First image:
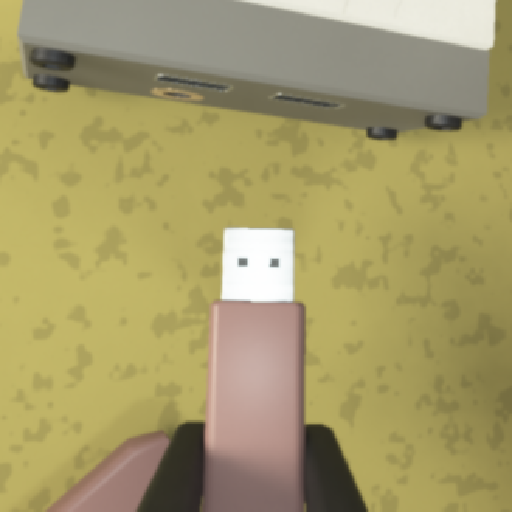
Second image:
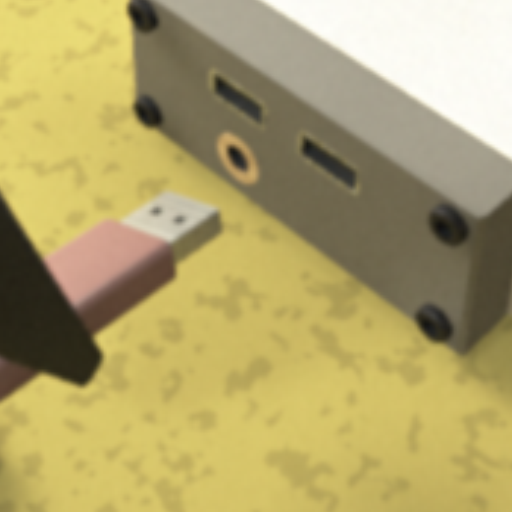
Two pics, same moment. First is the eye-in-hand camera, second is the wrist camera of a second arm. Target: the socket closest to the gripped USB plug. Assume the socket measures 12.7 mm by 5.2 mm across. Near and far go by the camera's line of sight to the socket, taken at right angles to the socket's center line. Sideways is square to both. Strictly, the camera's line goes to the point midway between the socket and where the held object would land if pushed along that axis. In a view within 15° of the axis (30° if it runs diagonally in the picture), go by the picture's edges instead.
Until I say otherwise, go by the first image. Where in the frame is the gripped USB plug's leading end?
[259, 229]

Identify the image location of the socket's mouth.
[307, 101]

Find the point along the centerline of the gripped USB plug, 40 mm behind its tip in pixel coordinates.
[253, 487]

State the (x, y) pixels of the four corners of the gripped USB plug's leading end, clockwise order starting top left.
[224, 227], [294, 228], [293, 230], [225, 229]

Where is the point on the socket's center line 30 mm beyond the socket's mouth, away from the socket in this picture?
[291, 267]

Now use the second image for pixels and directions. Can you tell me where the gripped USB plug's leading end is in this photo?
[195, 210]

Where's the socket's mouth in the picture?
[328, 162]

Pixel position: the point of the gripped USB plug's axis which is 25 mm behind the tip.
[78, 289]

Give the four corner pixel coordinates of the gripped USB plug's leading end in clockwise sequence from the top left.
[167, 189], [220, 208], [224, 232], [171, 213]

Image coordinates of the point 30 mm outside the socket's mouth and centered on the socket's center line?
[198, 260]

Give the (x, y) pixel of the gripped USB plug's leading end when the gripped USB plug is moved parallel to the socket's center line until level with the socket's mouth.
[298, 136]

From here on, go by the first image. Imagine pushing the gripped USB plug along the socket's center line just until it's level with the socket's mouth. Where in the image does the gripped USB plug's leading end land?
[273, 94]

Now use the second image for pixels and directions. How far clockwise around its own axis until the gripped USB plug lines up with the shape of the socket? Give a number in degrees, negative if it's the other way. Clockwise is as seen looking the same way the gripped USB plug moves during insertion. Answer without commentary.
+18

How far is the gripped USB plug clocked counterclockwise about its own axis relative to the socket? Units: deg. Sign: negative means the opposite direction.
+18

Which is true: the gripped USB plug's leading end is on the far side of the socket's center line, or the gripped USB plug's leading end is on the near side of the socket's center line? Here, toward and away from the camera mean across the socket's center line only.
Far side

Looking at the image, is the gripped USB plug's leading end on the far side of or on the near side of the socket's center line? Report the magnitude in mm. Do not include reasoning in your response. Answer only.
Far side, 2.9 mm

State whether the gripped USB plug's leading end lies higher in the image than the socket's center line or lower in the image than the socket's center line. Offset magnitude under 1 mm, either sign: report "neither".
Higher

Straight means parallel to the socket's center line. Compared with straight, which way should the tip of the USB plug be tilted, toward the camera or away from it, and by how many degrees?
Toward the camera, 7°

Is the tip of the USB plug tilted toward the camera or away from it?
away

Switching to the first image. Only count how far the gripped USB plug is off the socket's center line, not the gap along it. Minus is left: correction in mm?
6.3 mm

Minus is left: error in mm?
-6.3 mm
